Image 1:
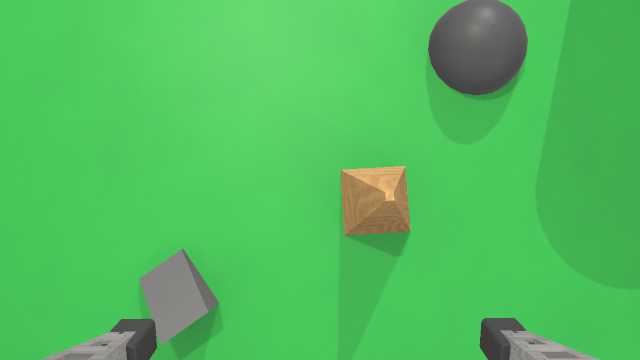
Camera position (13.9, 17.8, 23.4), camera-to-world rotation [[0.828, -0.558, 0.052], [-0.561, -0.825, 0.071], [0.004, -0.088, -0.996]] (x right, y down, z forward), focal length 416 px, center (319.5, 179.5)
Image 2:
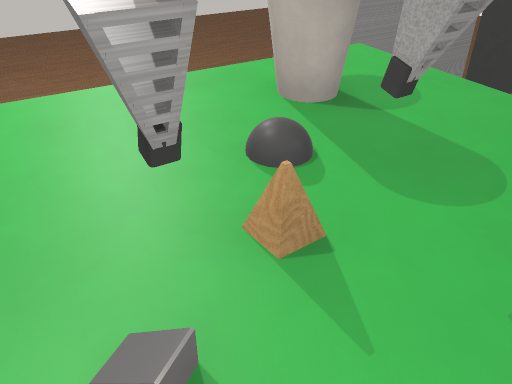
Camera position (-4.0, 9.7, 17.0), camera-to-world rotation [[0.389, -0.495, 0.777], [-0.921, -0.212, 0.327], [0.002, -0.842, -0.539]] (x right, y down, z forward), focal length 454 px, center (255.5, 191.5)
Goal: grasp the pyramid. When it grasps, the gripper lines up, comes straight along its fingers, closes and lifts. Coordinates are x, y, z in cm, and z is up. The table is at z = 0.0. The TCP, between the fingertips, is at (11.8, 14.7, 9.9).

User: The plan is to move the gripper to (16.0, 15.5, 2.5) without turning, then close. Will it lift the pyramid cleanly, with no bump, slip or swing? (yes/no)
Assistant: no

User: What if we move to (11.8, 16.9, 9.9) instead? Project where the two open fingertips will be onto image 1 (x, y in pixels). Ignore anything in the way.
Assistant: (119, 275) and (439, 274)

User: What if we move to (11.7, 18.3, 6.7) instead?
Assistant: (137, 237) and (394, 237)

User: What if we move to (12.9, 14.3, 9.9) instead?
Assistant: (193, 324) and (515, 324)

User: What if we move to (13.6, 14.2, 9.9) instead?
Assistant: (215, 316) and (537, 315)

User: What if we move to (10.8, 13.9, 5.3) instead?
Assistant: (188, 334) and (428, 333)

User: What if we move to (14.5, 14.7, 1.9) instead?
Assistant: (262, 259) and (462, 259)
